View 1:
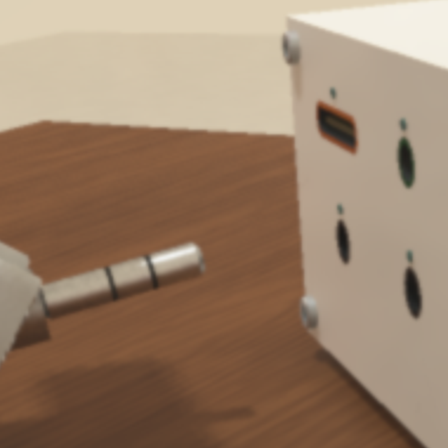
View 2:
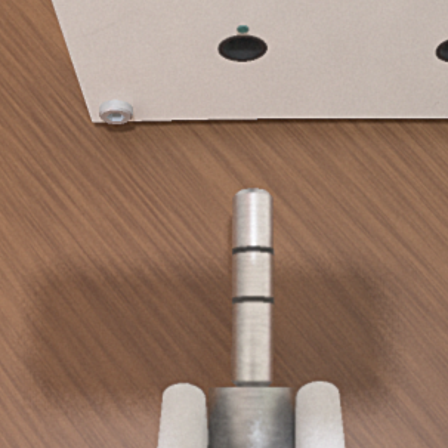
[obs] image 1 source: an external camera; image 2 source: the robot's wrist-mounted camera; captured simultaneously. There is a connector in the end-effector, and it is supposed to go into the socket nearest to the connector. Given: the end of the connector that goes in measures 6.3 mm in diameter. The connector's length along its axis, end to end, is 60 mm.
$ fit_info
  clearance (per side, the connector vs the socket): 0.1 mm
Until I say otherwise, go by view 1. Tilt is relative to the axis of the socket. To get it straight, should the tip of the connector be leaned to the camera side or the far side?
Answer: Lean it 3° to the far side.
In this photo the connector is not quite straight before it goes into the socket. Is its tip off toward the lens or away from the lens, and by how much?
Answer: Toward the lens, 3°
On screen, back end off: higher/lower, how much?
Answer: Lower, 8°
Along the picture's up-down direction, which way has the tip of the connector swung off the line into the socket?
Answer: Upward
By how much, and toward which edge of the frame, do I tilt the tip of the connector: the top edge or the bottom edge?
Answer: 8° toward the bottom edge
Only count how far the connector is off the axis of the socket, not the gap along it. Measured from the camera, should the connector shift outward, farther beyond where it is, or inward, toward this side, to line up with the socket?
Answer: Outward
